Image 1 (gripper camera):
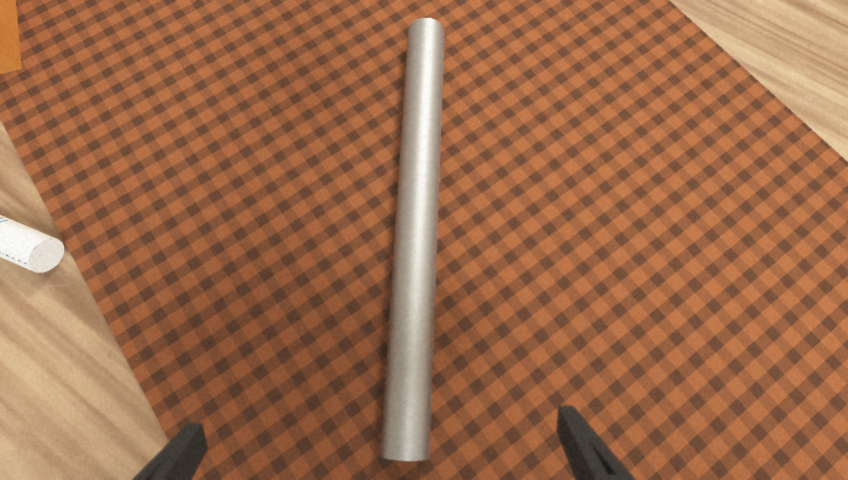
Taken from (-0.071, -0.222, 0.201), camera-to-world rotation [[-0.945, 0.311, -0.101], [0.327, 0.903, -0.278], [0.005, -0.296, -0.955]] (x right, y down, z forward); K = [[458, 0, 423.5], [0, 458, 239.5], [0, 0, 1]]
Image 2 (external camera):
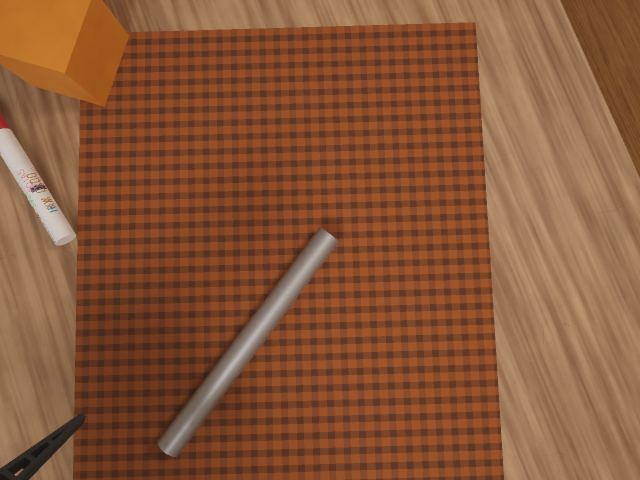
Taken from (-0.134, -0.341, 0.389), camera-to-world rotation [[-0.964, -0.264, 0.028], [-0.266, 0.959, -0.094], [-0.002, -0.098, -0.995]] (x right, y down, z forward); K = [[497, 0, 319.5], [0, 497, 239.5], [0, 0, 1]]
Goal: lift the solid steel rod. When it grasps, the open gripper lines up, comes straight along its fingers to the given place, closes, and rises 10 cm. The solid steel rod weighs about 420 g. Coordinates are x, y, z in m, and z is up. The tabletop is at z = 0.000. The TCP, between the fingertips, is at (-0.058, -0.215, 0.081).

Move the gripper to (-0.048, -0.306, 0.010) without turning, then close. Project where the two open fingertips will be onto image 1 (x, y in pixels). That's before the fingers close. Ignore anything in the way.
(214, 216) and (407, 208)

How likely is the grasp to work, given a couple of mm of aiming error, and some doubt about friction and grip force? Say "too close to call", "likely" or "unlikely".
unlikely

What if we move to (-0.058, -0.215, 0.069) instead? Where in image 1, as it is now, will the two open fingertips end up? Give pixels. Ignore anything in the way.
(224, 431) and (545, 415)

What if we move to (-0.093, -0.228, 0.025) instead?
(357, 351) and (586, 340)

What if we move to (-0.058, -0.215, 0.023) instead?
(276, 419) and (513, 407)

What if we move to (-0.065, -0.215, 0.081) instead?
(233, 425) and (583, 409)

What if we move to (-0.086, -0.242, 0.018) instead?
(331, 324) and (547, 314)
